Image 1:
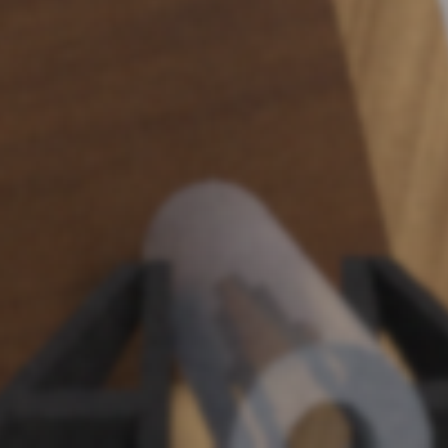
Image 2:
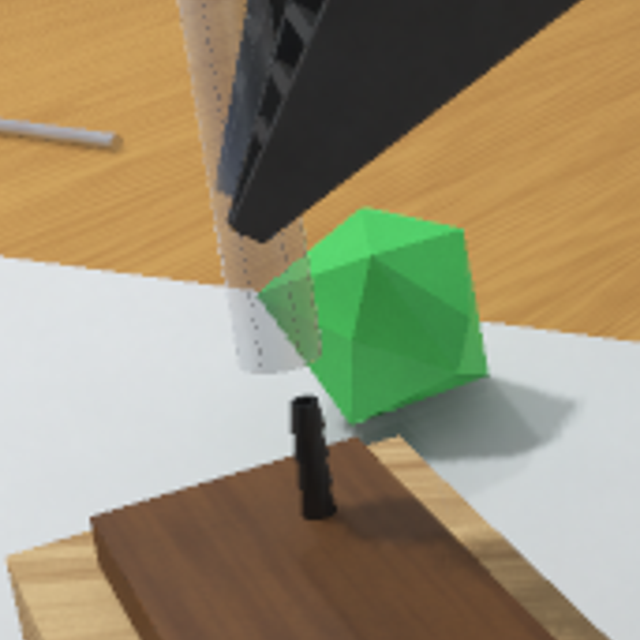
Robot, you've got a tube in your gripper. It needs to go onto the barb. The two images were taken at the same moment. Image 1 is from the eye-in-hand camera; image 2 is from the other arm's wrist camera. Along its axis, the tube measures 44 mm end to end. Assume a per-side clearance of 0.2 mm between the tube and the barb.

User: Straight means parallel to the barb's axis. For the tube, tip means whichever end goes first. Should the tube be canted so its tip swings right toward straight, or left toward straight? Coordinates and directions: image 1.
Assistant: Right

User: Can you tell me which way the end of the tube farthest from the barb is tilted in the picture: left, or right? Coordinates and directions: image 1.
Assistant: Right

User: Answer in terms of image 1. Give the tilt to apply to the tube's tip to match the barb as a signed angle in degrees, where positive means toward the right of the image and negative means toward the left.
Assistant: +7°

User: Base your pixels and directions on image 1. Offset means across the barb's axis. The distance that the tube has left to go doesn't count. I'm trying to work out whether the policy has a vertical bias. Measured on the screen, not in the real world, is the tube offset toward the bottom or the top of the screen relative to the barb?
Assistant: Top

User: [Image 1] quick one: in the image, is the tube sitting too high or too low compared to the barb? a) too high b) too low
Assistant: a

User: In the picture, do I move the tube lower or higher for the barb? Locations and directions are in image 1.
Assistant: Move it lower in the picture.

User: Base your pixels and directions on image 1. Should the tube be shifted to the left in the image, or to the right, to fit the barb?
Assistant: It should be shifted to the left.
